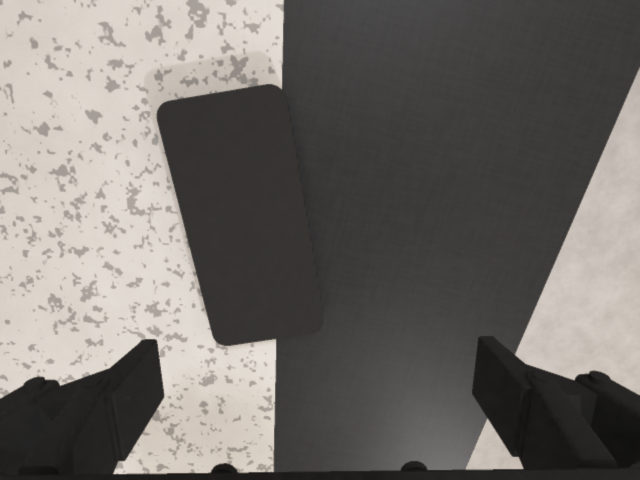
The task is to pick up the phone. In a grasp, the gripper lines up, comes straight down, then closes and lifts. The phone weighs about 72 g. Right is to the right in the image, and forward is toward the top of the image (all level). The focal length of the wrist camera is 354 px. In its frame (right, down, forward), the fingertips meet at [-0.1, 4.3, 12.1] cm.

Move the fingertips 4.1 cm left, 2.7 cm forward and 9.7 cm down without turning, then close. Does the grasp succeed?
Yes.

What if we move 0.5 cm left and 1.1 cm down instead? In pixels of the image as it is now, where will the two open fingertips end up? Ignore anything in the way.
[160, 351] and [449, 348]

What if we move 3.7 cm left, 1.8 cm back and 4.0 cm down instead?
[122, 350] and [353, 348]

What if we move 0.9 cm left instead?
[136, 368] and [449, 365]

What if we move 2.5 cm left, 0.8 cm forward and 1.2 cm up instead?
[59, 371] and [413, 367]

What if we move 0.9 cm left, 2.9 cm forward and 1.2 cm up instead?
[99, 306] and [470, 303]

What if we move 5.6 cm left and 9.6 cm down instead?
[135, 273] and [313, 272]

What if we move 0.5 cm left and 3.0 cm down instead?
[180, 325] and [432, 323]
